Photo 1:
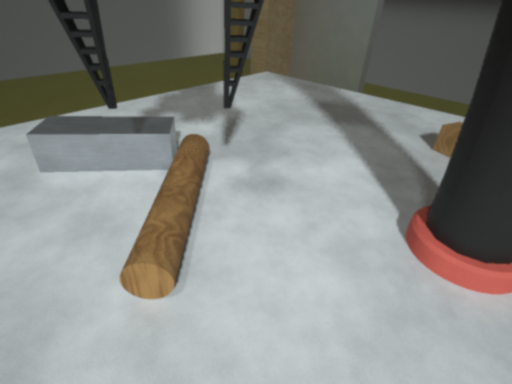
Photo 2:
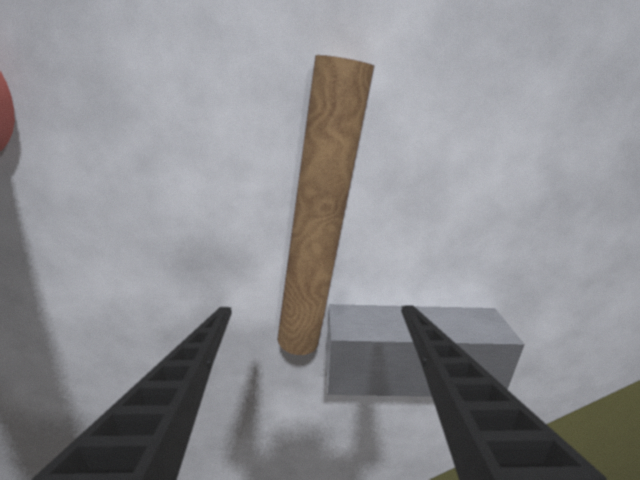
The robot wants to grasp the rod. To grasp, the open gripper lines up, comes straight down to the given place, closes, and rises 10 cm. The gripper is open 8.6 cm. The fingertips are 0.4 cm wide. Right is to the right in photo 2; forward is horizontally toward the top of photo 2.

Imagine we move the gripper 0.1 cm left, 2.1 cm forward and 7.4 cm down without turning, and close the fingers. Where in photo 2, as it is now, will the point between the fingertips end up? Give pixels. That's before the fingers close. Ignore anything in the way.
[315, 218]

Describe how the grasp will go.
It's held firmly, and lifts cleanly.
